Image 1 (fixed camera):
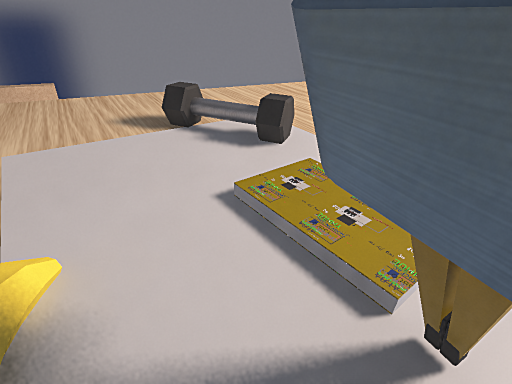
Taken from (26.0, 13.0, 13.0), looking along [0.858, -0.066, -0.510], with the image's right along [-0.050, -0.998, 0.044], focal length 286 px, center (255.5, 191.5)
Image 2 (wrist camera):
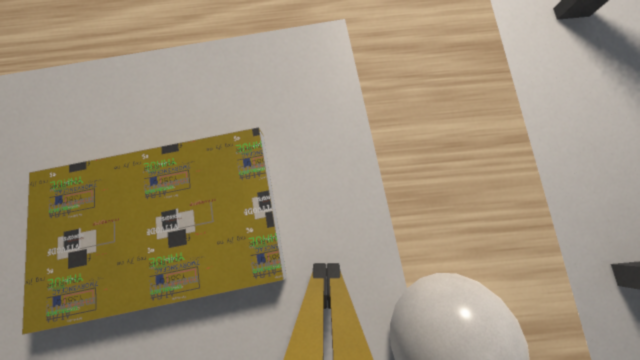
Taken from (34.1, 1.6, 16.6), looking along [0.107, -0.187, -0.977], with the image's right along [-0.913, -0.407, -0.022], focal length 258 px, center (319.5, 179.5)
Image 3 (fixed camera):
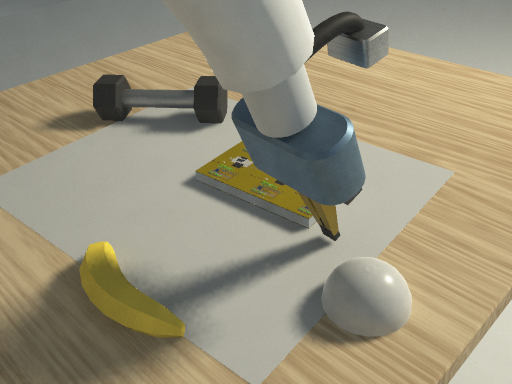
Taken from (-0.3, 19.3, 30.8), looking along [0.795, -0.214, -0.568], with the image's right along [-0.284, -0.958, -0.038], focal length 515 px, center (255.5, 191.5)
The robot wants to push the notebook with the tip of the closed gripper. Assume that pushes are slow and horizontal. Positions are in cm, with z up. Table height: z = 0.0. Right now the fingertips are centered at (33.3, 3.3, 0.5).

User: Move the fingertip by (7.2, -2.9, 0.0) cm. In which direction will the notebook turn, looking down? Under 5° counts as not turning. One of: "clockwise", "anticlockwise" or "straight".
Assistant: anticlockwise
